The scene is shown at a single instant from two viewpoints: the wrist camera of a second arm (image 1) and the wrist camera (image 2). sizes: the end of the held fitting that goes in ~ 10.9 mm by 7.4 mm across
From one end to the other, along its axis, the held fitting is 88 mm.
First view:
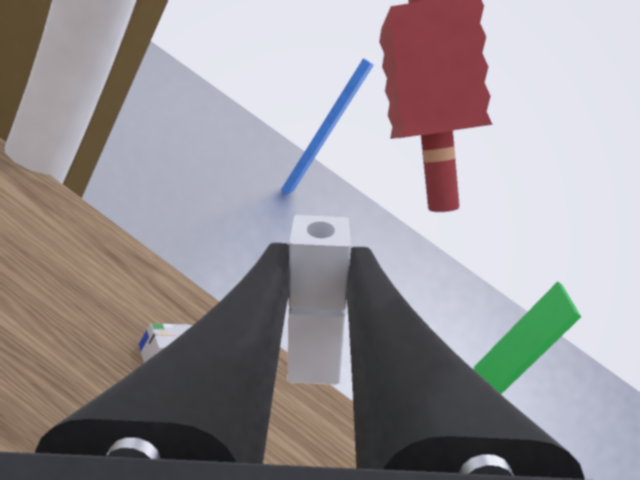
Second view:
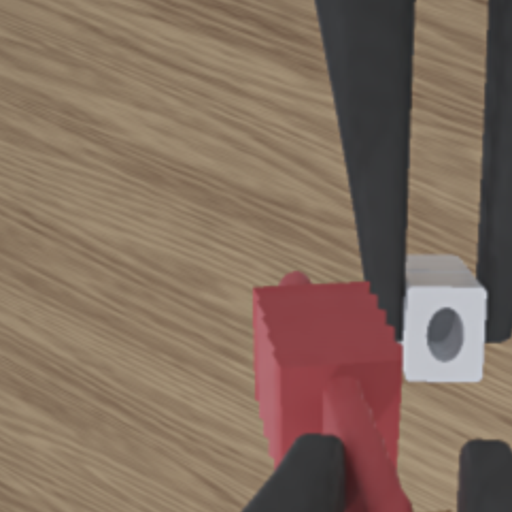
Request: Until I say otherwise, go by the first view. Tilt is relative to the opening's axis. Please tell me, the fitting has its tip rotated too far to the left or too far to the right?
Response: Too far to the right.
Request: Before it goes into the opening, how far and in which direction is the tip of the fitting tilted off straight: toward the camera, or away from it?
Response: 12° toward the camera
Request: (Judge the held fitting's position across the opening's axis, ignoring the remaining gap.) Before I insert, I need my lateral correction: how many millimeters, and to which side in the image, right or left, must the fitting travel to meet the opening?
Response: 30.4 mm, left
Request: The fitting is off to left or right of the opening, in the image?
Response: Right
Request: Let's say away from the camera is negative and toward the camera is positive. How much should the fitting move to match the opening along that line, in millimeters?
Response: -5.3 mm
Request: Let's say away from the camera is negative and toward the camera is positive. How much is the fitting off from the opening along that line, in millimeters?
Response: +5.3 mm
